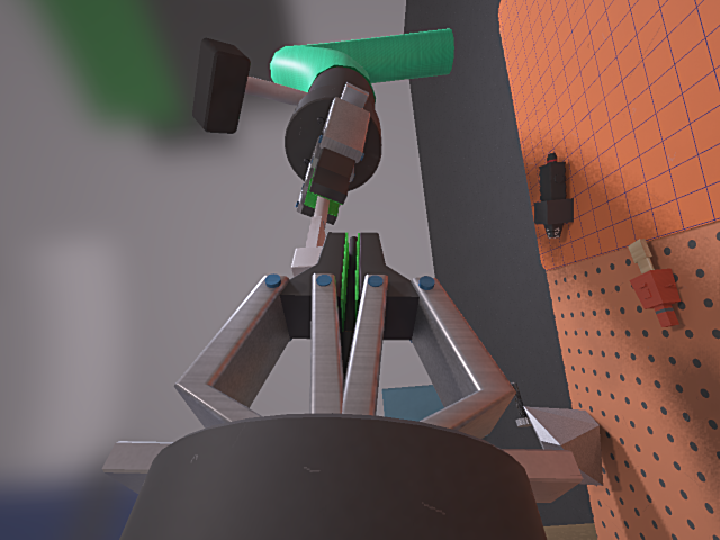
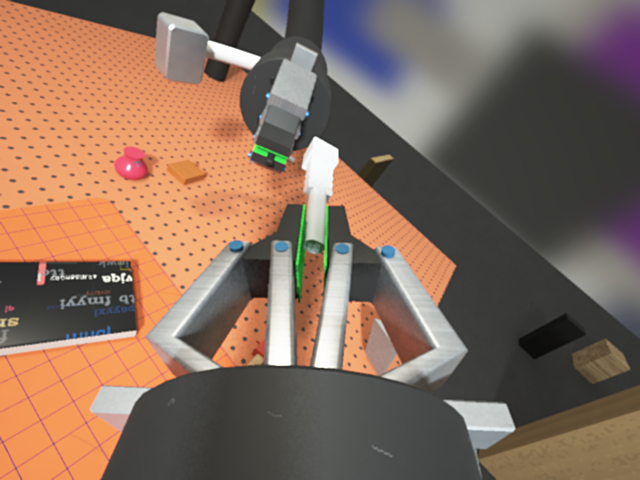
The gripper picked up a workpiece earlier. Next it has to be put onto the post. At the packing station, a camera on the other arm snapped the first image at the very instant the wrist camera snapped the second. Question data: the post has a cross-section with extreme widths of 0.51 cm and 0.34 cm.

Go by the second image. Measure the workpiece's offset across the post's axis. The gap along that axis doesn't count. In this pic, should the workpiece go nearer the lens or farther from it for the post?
Farther

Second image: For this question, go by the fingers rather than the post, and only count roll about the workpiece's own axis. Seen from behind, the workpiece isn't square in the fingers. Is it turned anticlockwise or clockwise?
clockwise

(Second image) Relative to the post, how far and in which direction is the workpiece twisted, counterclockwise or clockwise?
It's twisted 5° clockwise.

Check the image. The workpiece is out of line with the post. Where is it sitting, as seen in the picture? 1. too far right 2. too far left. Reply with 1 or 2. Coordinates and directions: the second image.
1

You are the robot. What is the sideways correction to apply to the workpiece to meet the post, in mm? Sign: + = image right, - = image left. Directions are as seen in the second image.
-28.8 mm

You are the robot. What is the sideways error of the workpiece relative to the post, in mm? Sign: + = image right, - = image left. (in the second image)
+28.8 mm
